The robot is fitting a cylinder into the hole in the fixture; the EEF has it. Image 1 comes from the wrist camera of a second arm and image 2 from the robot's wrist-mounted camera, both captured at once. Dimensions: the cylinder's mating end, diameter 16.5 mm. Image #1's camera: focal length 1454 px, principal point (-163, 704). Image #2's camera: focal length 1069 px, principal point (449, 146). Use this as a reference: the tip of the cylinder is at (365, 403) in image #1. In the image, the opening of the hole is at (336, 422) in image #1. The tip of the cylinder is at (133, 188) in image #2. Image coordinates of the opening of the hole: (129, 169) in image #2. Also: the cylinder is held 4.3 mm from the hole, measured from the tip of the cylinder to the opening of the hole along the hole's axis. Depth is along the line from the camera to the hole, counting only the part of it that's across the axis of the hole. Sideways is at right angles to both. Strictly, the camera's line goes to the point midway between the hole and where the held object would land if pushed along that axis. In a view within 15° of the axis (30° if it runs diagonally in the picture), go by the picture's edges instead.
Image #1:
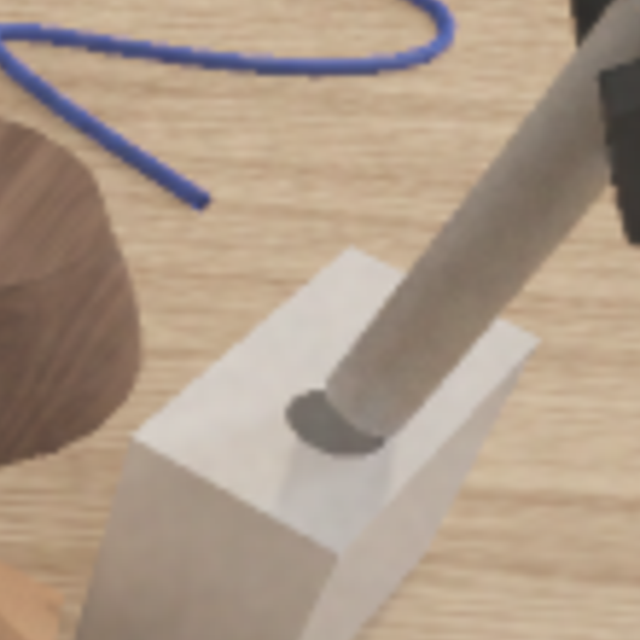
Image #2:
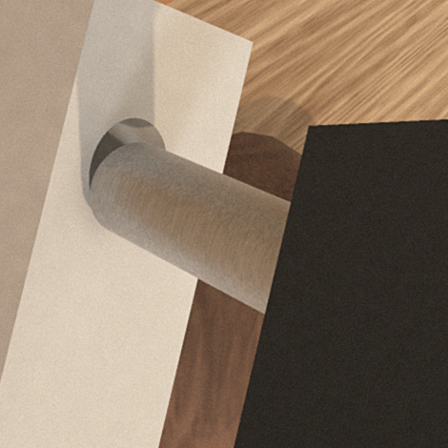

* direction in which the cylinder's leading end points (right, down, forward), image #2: [-0.73, -0.23, 0.64]
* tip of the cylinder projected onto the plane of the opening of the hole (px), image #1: (357, 421)

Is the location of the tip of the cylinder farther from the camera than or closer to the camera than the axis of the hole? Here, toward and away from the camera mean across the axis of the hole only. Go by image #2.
closer

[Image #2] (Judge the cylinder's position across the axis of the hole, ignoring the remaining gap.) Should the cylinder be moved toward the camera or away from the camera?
away from the camera

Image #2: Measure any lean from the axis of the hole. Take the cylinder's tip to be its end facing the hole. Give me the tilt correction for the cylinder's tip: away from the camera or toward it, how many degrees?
Toward the camera, 12°

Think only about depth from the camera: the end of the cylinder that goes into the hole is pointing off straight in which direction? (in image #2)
Away from the camera
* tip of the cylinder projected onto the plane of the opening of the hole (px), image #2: (115, 184)
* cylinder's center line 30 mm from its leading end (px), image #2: (238, 238)
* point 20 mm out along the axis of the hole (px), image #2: (216, 189)
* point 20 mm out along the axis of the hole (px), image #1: (374, 333)

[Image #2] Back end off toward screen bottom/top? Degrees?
Toward screen bottom, 7°

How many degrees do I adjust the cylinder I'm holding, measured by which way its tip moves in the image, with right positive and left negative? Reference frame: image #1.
13°

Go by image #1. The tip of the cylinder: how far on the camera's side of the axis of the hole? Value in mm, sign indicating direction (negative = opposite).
-2.2

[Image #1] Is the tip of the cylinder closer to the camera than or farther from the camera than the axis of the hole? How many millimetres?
farther, 2.2 mm
